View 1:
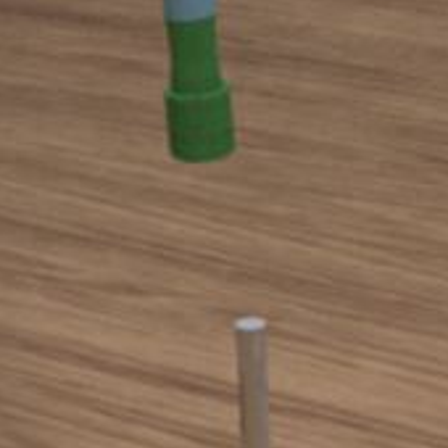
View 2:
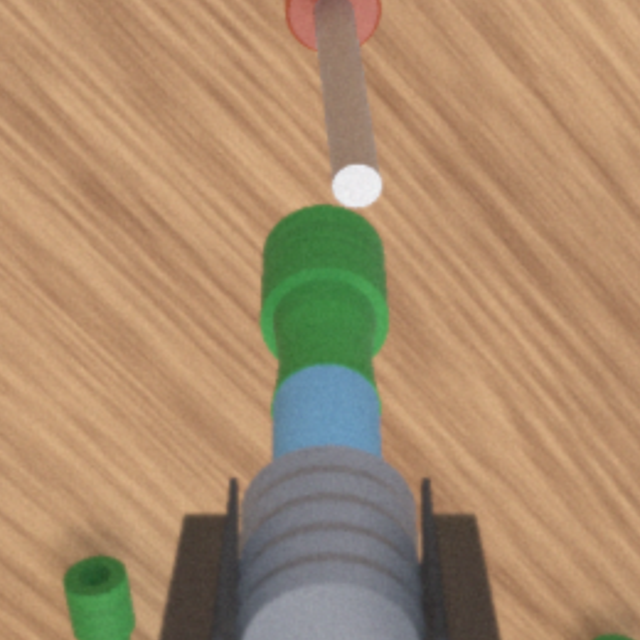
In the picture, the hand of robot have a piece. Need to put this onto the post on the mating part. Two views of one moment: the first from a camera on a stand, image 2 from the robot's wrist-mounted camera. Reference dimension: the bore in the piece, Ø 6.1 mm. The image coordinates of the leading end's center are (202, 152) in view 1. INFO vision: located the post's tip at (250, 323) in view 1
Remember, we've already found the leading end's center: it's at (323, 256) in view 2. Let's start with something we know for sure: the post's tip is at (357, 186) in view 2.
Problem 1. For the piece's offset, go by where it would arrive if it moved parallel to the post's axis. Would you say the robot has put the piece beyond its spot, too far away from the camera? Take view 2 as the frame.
No

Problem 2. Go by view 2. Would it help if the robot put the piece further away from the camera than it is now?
Yes

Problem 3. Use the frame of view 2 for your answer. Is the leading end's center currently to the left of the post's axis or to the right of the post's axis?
Left

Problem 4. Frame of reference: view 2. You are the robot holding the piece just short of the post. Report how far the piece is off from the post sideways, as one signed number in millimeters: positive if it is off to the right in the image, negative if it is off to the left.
-4.5 mm

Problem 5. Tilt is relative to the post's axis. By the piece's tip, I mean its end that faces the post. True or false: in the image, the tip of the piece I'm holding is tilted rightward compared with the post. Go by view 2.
True

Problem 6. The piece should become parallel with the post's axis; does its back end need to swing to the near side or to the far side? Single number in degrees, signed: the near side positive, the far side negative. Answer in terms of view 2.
-0.3
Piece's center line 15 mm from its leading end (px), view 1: (195, 74)
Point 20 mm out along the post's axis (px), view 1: (246, 222)
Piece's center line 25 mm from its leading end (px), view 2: (326, 398)
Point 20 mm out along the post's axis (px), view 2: (369, 275)
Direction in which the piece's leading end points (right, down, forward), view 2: [-0.01, -0.47, 0.88]
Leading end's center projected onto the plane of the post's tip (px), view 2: (309, 115)
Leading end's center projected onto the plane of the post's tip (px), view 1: (210, 310)

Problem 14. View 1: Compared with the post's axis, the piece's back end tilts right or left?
Left

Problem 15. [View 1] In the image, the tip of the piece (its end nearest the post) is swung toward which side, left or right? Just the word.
right
